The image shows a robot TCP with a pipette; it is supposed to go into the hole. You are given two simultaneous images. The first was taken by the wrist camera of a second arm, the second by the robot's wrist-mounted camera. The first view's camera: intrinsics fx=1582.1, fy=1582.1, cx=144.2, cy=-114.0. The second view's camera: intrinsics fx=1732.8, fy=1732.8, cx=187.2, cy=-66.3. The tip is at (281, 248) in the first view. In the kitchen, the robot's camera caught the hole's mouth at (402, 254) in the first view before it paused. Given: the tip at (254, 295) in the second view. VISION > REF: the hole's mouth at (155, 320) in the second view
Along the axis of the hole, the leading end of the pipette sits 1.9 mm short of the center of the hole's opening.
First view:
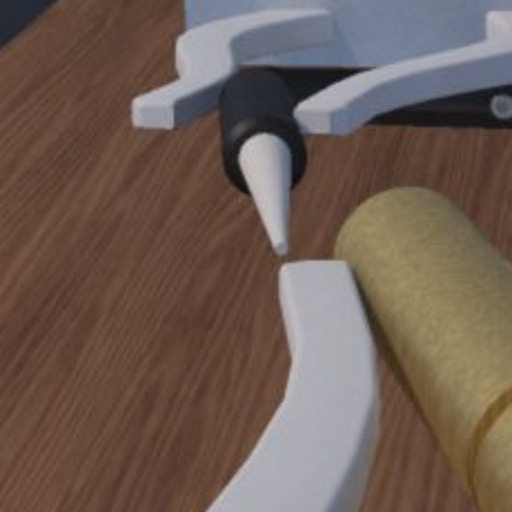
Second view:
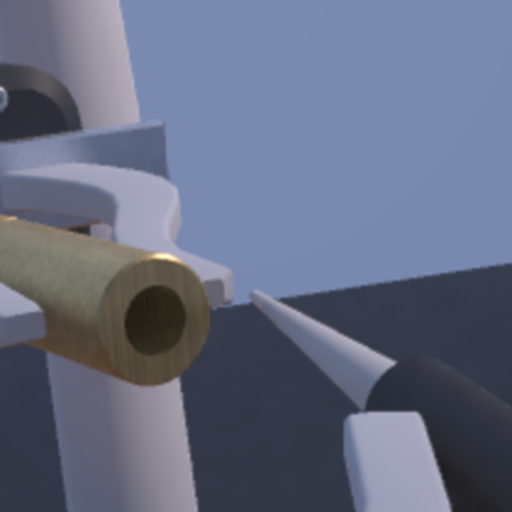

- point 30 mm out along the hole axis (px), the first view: (326, 155)
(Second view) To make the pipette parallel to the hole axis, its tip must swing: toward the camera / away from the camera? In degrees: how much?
toward, 7°
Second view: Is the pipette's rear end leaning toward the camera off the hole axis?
yes
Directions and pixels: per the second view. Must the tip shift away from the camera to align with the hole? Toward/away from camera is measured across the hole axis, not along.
no
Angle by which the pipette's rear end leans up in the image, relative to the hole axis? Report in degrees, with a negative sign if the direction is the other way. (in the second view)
-10
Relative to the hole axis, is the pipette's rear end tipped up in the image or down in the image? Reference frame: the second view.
down
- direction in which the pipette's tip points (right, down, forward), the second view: [-0.35, -0.09, 0.93]
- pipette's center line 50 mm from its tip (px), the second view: (471, 453)
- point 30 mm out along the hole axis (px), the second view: (304, 366)
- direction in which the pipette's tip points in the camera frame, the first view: [-0.03, 0.07, -1.00]
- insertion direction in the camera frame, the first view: [0.15, 0.17, -0.97]
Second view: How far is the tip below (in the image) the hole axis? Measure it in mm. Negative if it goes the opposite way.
-5.7
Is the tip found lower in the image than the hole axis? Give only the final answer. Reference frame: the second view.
no
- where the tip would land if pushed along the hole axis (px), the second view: (245, 293)
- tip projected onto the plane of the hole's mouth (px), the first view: (285, 256)
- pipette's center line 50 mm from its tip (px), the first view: (261, 138)
